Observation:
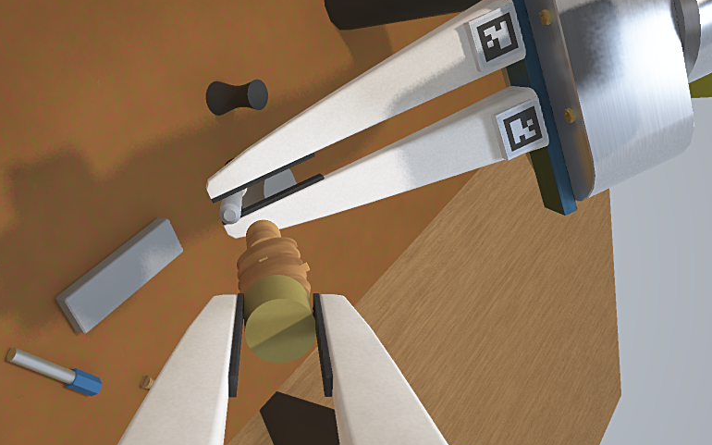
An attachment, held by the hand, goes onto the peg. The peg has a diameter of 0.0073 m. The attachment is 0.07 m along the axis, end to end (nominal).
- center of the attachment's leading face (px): [263, 236]
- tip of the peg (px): [229, 215]
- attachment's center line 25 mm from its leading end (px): [268, 263]
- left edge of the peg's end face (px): [223, 215]
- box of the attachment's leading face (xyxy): [245, 219, 280, 252]
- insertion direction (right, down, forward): [-0.02, -0.37, 0.93]
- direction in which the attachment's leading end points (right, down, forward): [-0.08, -0.37, 0.92]
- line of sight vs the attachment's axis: 19.0°
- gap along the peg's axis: 6 mm
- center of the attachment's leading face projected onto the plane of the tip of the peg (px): [263, 230]
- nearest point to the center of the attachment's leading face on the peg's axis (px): [229, 220]
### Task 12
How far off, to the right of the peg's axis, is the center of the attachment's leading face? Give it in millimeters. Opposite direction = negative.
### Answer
+12
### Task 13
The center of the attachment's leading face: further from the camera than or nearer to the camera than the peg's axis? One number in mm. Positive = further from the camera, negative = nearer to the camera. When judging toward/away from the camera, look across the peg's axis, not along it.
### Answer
+5
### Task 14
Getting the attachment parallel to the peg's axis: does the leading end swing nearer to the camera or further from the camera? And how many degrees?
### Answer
0.3° nearer
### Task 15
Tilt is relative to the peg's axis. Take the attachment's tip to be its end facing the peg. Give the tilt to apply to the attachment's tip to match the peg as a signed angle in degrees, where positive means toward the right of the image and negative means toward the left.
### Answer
+3.1°
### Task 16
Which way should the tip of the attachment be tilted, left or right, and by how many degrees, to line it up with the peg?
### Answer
Right, 3.1 degrees
